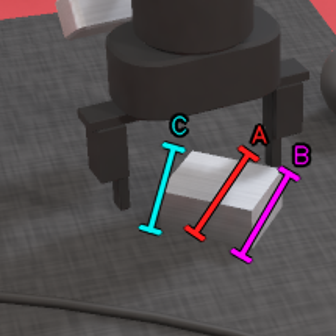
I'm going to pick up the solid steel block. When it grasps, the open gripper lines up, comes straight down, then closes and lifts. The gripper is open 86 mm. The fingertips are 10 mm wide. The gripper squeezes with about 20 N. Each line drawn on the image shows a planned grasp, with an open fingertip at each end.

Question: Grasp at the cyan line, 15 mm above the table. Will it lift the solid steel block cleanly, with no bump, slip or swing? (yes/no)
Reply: no
